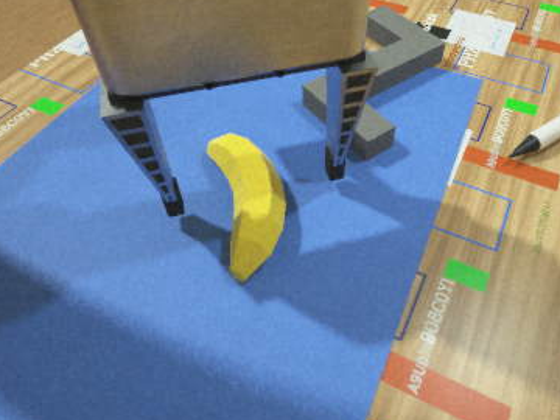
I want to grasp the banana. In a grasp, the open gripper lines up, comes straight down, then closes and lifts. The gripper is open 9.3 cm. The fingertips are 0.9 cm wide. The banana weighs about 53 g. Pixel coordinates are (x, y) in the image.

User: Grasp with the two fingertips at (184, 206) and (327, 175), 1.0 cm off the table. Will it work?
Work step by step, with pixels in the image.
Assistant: Way in: clear.
The fingers overlap it by 1.7 cm from their tips.
Width at the pads: 3.1 cm
Once gripped, the pads press on it head-on.
Weight: about 53 g
Center of mass: (249, 190), 0.5 cm horizontally from the middle of where it's gripped
The pads can hold that.
Answer: Yes.
